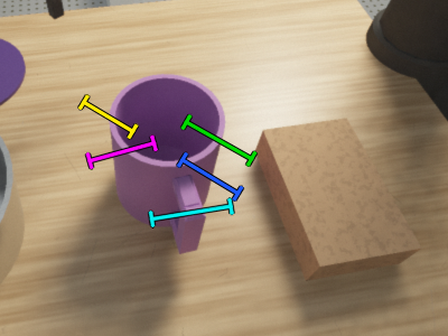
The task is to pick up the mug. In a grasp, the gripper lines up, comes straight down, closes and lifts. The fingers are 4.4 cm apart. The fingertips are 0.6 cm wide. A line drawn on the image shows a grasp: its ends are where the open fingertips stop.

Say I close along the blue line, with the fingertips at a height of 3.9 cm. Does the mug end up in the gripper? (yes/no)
yes
